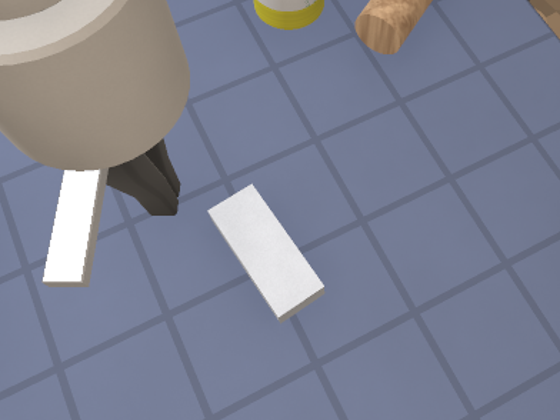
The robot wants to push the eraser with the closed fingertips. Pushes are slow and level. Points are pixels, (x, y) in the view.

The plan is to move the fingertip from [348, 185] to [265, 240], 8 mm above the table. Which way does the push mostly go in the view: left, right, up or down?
left

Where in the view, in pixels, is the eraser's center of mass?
[265, 252]

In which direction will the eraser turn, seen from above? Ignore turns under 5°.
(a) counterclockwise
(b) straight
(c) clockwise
a
